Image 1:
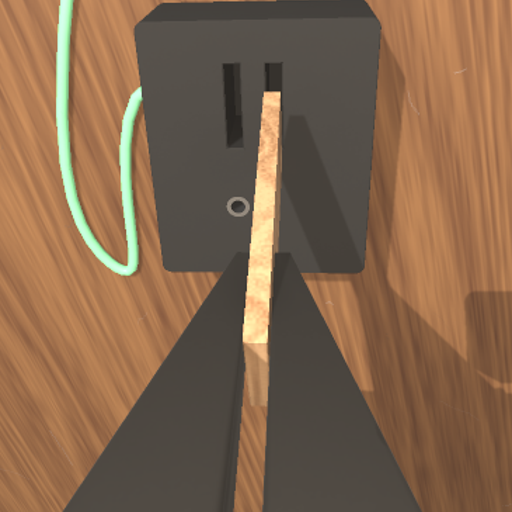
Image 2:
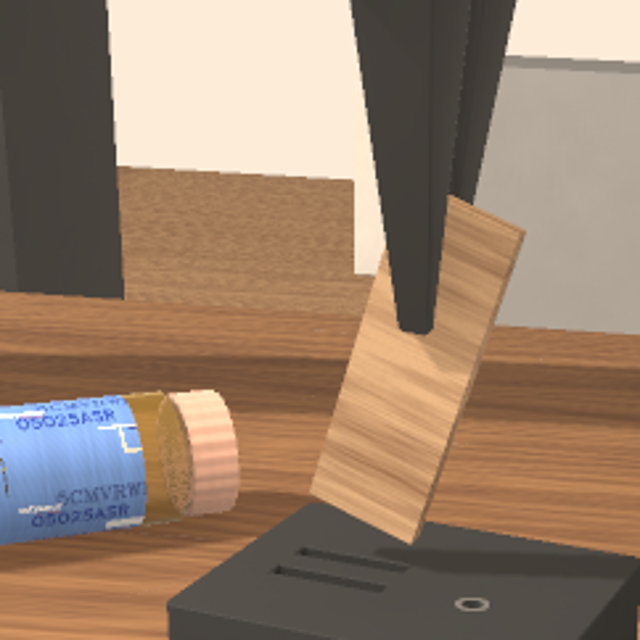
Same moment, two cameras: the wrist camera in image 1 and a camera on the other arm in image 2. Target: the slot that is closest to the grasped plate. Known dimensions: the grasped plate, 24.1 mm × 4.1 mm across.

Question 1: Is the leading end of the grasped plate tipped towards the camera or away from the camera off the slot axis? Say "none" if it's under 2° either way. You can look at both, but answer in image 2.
Away
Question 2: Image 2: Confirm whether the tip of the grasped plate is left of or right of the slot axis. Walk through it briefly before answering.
Leading end at [363, 516], slot at [352, 559]
Gap along the axis ≈ 10.1 mm
Pushed straight in, it lands at [363, 561]
Its miss has a component of 10.7 px right
Scale that way ≈ 4.8 px/mm
Offset = 10.7 / 4.8 = 2.2 mm
Final answer: Right
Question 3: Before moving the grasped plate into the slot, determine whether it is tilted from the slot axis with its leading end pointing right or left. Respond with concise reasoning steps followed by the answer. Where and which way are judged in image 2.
Leading end at [363, 516]
50 mm back along its center line: [435, 297]
If it were straight, that would be at [364, 274]
The difference has a component of 70.8 px right
At about 5.21 px/mm, that's 70.8 / 5.21 = 13.6 mm
Its tail end leans asin(13.6 / 50) = 16° that way, so its leading end points left
Final answer: Left
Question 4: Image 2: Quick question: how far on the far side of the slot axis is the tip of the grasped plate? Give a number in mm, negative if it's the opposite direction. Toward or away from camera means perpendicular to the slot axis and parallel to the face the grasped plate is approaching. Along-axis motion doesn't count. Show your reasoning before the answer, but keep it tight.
Image 2: leading end at [363, 516], slot at [352, 559]
Image 1: leading end at [273, 129], slot at [274, 107]
Let g be the gap along the axis, d the offset away from image 2's camera, and s the offset to the right in image 2
s ≈ 2.2 mm
In image 2 it looks 8.9 mm out along the axis: 0.93 g + 0.38 d = 8.9
In image 1 it looks 0.2 mm across the axis (right is positive): 0.87 d + 0.5 s = 0.2
Solving: g = 10.0 mm, d = -1.0 mm
Final answer: -1.0
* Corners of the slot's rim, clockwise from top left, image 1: [265, 63], [281, 63], [282, 148], [267, 148]
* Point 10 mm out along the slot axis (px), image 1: [273, 120]
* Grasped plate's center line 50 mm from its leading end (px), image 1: [263, 288]
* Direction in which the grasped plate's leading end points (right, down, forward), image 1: [0.06, -0.71, 0.70]
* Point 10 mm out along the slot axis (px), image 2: [352, 514]
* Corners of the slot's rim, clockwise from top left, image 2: [295, 553], [305, 546], [410, 565], [402, 572]
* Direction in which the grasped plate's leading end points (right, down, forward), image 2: [-0.32, 0.80, 0.51]
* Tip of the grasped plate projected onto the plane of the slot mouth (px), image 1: [274, 115]
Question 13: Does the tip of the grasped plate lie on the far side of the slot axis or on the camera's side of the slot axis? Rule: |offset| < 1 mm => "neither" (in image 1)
Far side
